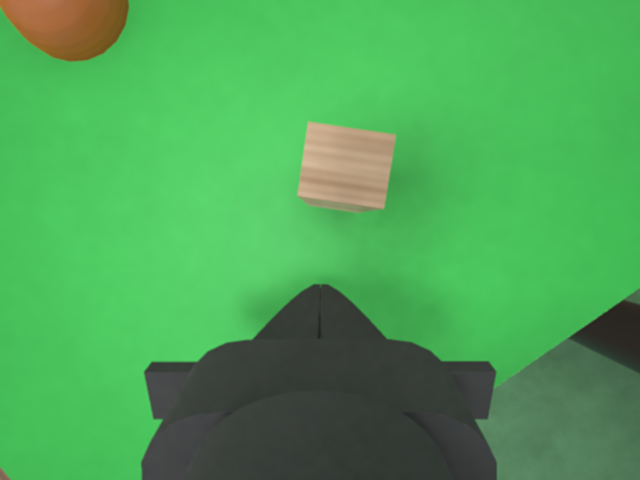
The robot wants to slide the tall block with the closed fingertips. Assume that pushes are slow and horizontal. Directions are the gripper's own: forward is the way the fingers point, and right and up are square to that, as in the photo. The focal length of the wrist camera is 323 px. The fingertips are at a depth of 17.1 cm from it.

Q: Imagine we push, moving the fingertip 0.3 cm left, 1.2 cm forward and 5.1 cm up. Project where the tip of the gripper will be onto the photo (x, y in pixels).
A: [314, 197]

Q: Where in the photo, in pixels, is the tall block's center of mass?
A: [339, 180]

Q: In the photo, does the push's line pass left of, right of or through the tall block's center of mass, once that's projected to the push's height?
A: Left of it

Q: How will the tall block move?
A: It slides, and turns clockwise by about 15° (seen from above).

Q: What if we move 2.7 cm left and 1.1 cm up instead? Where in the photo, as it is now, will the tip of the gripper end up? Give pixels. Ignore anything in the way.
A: [269, 278]

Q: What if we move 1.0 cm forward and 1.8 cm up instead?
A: [320, 258]

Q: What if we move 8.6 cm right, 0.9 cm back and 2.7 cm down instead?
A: [485, 351]

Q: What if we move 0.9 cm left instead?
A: [302, 297]

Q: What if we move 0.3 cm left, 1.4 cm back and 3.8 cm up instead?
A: [313, 236]

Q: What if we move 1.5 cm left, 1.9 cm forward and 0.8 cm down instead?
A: [296, 294]
